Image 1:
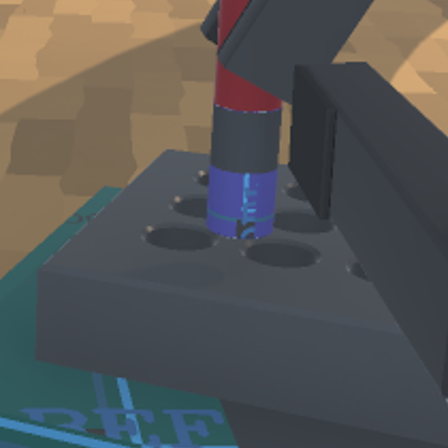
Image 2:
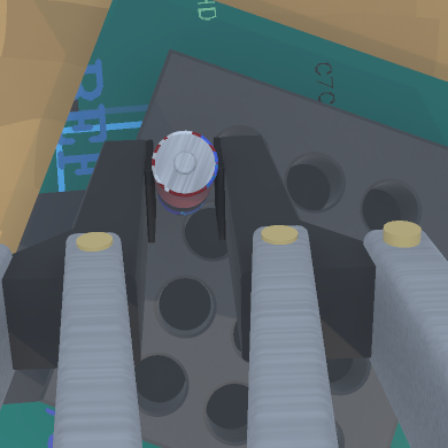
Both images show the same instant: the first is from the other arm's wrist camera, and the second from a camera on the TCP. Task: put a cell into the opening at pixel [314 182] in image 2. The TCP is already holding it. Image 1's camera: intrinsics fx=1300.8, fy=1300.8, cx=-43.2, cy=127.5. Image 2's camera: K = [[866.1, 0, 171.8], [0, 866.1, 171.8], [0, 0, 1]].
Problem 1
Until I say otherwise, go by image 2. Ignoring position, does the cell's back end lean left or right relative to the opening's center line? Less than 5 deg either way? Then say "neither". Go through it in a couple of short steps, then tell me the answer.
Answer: Tip at (182,190)
30 mm back along its center line: (184,173)
If it were straight, that would be at (182,173)
The difference has a component of 1.3 px right
At about 5.8 px/mm, that's 1.3 / 5.8 = 0.2 mm
Its back end leans asin(0.2 / 30) = 0° that way
So: neither

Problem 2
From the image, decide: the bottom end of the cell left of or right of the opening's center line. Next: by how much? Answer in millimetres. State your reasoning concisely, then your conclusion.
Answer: Tip at (182,190), opening at (314,182)
Gap along the axis ≈ 6.2 mm
Pushed straight in, it lands at (182,193)
Its miss has a component of 132.3 px left
Scale that way ≈ 4.68 px/mm
Offset = 132.3 / 4.68 = 28.3 mm
So: 28.3 mm left
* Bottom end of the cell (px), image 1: (239,228)
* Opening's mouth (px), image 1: (205,206)
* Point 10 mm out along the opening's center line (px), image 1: (208,153)
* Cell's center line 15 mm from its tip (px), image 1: (245,138)
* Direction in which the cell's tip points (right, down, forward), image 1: [-0.01, 0.96, 0.27]
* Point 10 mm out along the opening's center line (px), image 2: (322,177)
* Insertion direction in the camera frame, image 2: [0.01, 0.12, 0.99]
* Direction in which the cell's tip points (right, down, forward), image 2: [0.00, 0.12, 0.99]
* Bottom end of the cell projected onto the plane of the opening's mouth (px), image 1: (236,265)

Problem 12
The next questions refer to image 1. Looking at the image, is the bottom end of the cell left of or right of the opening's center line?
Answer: Right

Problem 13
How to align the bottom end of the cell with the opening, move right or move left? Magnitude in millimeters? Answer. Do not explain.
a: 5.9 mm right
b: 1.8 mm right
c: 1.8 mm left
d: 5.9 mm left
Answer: d
